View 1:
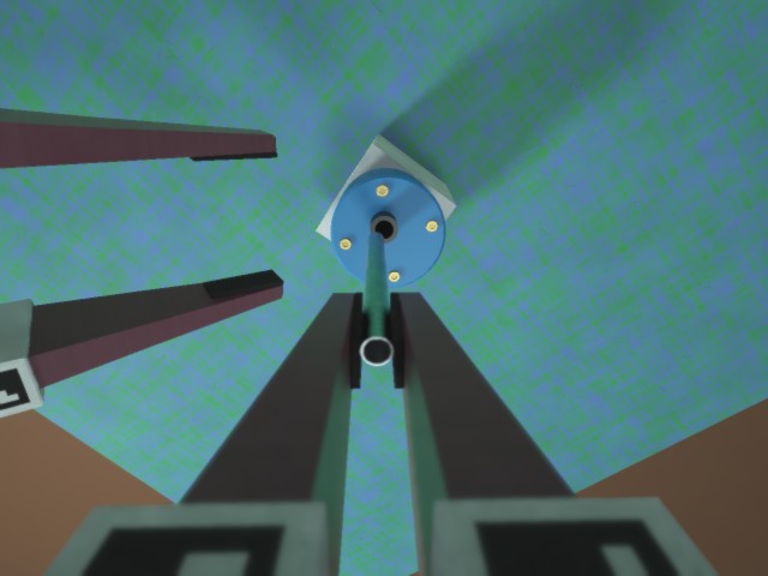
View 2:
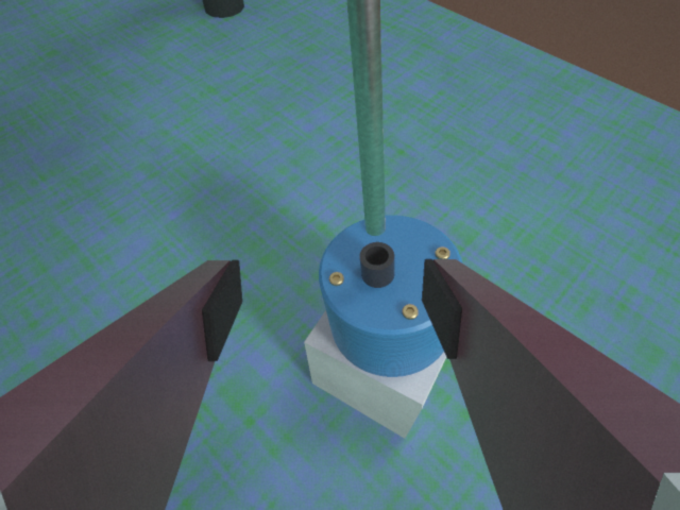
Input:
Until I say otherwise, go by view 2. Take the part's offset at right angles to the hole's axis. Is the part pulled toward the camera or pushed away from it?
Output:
pulled
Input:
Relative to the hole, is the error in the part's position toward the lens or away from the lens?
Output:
Toward the lens
